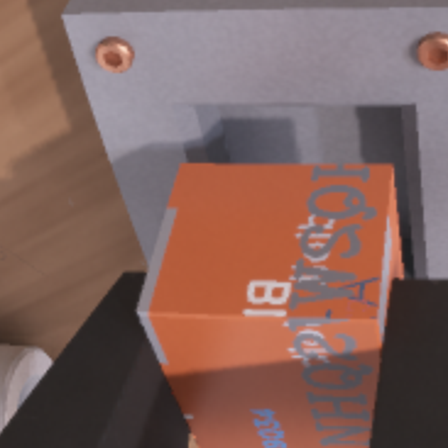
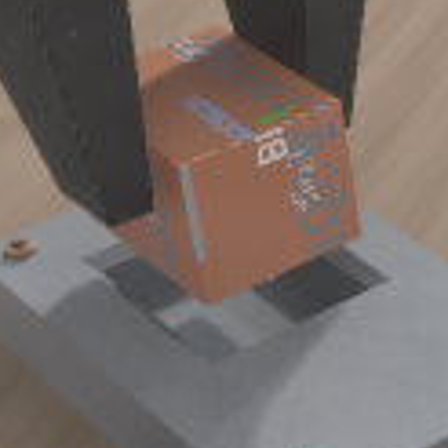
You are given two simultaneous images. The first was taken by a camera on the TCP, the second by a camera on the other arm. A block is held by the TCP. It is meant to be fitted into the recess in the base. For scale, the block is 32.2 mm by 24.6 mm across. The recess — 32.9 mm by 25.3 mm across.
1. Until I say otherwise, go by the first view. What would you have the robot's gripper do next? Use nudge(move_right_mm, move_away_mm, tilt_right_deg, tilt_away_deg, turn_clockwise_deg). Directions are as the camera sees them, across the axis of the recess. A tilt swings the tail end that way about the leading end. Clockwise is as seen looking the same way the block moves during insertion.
nudge(-0.1, -0.3, 0, 0, 0)
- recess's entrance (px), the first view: x=310, y=211
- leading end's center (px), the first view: x=303, y=254
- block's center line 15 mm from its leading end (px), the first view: x=287, y=353
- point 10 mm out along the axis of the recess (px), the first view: x=300, y=271
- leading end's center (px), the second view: x=225, y=228
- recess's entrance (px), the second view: x=232, y=269
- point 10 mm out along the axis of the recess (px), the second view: x=221, y=209
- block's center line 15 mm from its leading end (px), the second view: x=207, y=135
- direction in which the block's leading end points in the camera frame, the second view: [0.05, 0.85, 0.52]
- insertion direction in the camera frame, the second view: [0.05, 0.85, 0.52]
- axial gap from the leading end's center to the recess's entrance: 0.0071 m
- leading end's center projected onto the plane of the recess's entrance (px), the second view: x=233, y=270
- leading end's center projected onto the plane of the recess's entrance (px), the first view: x=310, y=213

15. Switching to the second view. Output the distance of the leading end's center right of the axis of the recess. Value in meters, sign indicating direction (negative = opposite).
0.0001

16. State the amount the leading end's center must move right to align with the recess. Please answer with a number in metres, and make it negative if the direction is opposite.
-0.0001
